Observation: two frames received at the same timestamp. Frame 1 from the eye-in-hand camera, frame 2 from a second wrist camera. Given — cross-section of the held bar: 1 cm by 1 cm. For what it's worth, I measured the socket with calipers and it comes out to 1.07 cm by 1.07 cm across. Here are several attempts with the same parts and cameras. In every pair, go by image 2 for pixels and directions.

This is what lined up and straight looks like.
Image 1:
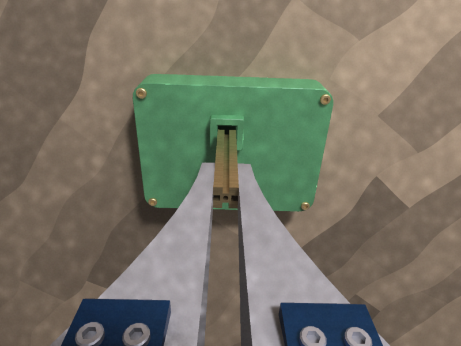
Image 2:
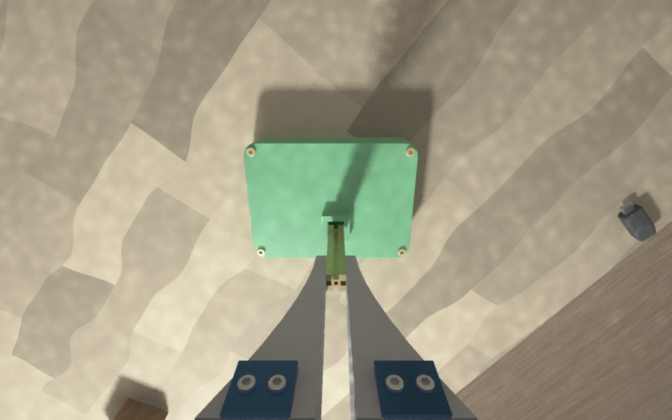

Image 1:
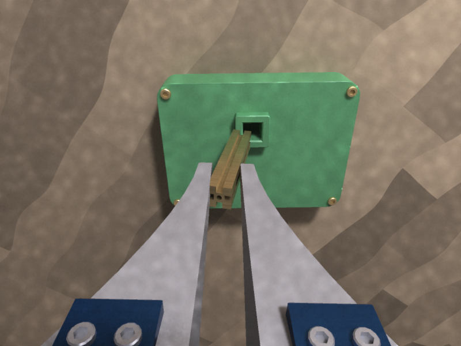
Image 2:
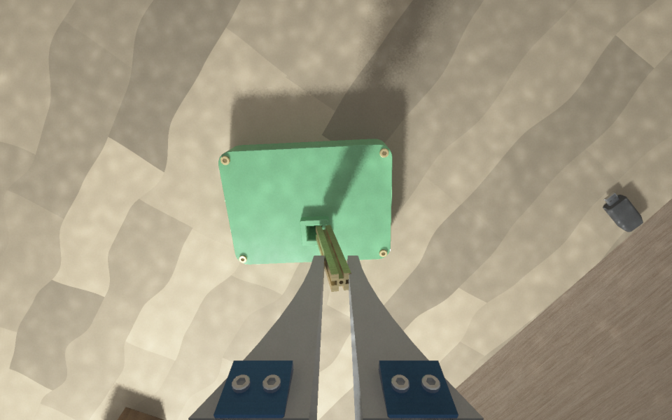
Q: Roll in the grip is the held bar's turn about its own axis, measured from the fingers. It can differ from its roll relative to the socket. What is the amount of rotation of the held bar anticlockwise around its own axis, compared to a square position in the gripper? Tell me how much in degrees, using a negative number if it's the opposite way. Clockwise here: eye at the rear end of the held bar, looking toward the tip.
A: 0.0
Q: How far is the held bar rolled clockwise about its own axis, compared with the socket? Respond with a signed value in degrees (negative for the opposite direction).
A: 2.7
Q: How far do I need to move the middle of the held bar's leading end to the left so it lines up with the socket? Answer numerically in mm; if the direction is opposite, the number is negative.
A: 5.6
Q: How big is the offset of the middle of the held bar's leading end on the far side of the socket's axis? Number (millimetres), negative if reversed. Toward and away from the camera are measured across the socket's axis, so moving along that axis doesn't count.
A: -3.1
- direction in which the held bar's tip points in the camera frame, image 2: [-0.19, -0.35, 0.92]

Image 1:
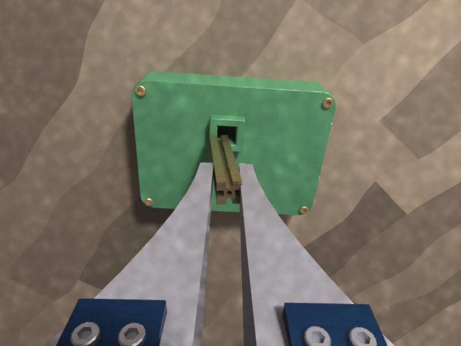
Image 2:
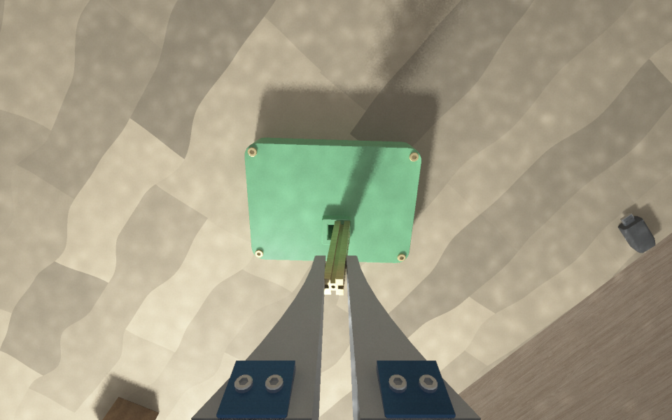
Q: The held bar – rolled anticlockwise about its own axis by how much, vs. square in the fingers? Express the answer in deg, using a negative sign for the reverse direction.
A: 1.6
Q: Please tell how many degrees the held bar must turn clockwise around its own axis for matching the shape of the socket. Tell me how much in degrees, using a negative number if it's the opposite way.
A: 3.2
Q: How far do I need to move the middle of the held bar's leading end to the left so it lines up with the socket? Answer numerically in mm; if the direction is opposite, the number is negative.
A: 4.4
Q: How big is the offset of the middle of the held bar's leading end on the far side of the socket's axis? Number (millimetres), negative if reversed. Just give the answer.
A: -4.2
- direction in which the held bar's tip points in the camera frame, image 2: [0.10, -0.45, 0.89]

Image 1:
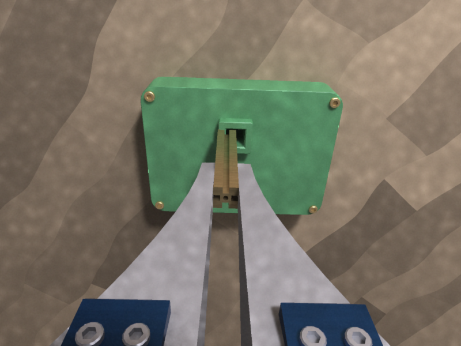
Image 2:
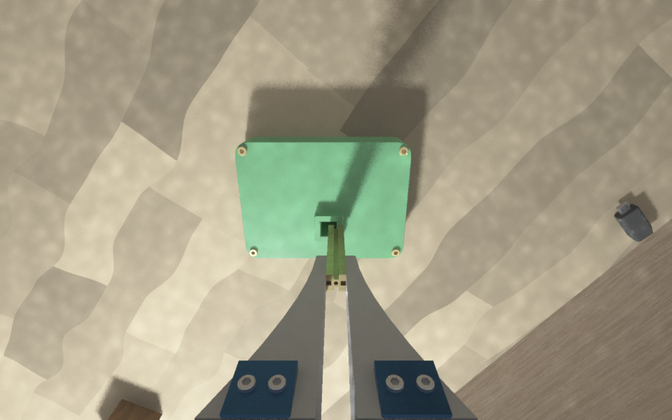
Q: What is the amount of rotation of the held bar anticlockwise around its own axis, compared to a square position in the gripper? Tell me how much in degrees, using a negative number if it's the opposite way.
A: -0.3
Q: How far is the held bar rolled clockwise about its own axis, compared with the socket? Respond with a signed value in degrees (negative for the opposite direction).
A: 0.3
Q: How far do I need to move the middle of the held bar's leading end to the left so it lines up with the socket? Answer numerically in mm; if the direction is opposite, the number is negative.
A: 4.9
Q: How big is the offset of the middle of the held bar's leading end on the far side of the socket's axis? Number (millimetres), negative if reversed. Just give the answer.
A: 0.8
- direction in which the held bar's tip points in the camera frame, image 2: [0.00, -0.37, 0.93]
